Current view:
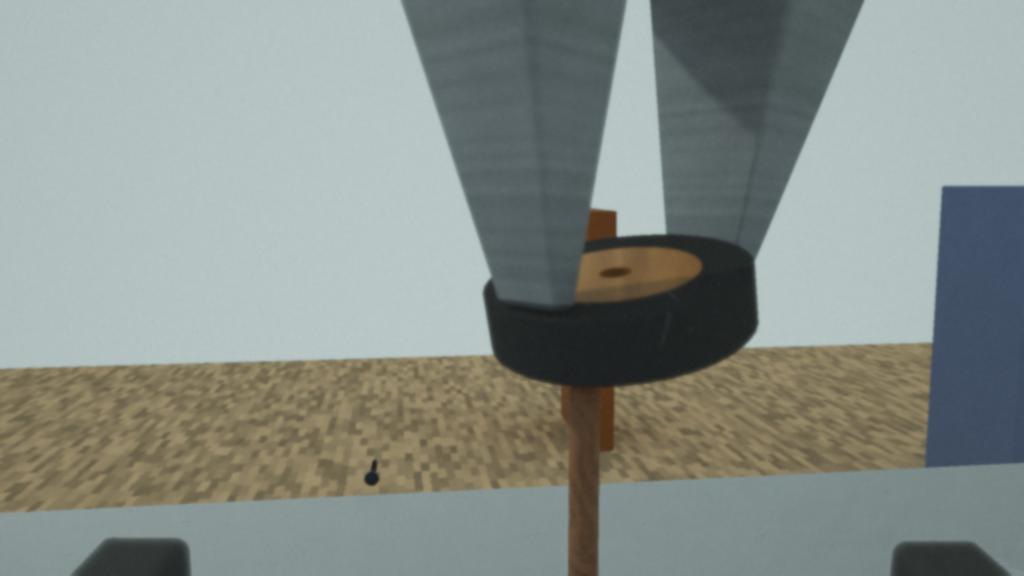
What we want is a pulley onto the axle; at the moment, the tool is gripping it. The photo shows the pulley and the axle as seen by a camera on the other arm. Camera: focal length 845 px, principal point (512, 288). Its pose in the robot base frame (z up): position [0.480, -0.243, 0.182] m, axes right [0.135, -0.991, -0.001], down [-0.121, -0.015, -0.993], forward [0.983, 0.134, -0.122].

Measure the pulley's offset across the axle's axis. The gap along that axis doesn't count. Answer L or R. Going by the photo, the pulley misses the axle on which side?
R
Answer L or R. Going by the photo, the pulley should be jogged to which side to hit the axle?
L
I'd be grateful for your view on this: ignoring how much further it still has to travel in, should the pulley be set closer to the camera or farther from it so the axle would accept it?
closer
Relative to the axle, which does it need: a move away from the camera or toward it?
toward
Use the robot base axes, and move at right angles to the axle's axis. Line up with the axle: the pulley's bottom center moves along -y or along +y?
+y
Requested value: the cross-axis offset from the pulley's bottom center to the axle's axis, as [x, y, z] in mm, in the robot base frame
[-2.5, 6.6, 0.0]
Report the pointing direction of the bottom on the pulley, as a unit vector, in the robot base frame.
[0.21, -0.12, -0.97]
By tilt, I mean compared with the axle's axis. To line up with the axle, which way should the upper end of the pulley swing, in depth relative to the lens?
Away from the lens
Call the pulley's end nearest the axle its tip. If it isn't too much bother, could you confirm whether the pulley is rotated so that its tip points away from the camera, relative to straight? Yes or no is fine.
Yes
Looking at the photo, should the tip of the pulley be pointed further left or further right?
It should be pointed further left.
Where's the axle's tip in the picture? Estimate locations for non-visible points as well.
(584, 386)
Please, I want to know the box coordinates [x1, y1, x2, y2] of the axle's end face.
[572, 383, 596, 389]
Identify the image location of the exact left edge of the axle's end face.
(572, 386)
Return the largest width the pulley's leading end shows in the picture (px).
267 px
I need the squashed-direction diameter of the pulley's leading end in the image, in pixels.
99 px
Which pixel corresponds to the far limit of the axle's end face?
(585, 383)
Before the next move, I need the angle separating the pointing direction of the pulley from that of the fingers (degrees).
19 deg
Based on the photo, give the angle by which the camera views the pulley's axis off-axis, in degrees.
68 deg
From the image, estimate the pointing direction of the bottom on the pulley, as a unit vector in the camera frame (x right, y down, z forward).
[0.15, 0.94, 0.30]
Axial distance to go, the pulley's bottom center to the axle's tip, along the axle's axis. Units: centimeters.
0.98 cm
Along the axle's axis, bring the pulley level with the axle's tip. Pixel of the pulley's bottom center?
(621, 384)
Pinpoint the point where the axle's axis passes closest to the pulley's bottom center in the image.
(585, 333)
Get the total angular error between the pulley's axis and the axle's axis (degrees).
14 deg
